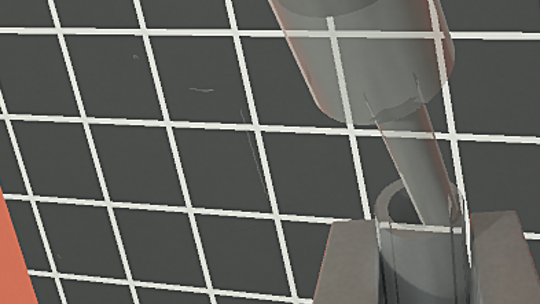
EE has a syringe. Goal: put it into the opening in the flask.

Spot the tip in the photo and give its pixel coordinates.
[438, 211]
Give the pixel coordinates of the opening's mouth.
[419, 205]
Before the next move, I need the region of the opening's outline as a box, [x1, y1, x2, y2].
[387, 183, 451, 229]
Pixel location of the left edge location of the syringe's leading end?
[419, 216]
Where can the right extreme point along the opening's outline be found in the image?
[451, 202]
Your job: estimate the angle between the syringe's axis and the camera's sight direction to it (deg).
38.7 degrees
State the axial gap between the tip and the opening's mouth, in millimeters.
2.8 mm
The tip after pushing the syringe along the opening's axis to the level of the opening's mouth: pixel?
[440, 230]
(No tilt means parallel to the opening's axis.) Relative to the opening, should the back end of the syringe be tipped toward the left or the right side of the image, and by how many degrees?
Toward the right side, 11.0 degrees
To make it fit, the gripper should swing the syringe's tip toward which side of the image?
Left
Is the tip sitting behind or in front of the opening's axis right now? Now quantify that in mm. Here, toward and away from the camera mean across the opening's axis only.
In front, 4.3 mm
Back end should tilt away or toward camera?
away
